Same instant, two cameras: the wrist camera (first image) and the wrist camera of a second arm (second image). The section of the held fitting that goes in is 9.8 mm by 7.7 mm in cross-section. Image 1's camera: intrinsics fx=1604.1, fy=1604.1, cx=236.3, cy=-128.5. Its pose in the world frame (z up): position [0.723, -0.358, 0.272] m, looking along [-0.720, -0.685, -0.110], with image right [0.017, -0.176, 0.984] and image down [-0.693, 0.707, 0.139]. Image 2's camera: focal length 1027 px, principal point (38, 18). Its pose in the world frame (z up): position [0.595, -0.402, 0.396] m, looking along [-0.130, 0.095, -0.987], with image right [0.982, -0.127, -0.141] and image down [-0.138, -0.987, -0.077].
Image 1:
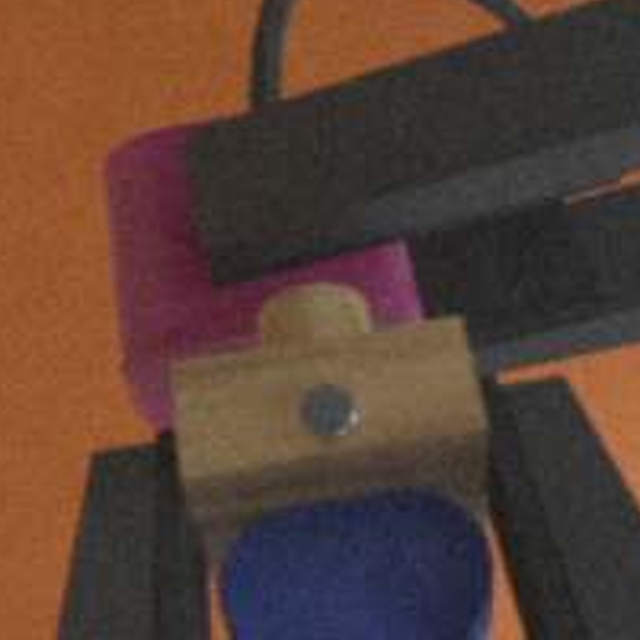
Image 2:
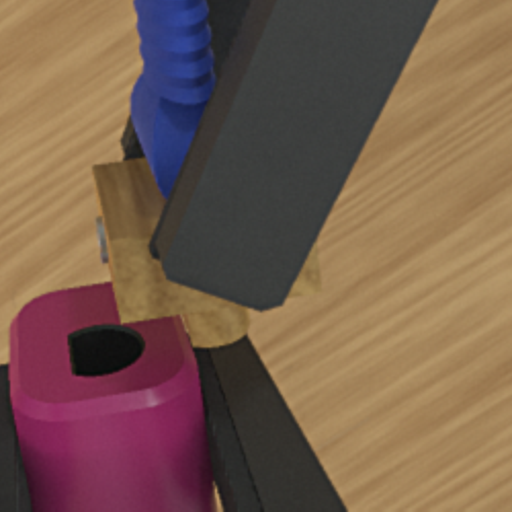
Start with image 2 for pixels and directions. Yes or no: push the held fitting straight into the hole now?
No. Shift the held fitting 13.6 mm left. Then slide it straight in.
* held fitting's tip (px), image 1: (311, 311)
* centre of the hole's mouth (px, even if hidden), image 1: (312, 371)
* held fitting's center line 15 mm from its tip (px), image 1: (338, 475)
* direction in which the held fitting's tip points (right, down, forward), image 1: [-0.12, -0.71, 0.70]
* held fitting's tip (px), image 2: (209, 326)
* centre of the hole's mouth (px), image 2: (98, 349)
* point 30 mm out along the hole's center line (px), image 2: (58, 115)
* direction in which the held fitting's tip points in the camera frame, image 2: [0.15, 0.97, 0.20]
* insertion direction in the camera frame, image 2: [0.17, 0.96, 0.22]
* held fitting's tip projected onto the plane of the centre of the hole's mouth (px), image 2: (210, 333)
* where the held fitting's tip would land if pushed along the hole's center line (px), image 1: (309, 301)
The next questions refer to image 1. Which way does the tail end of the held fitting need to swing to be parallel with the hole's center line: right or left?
right
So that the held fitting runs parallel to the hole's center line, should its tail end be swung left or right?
right
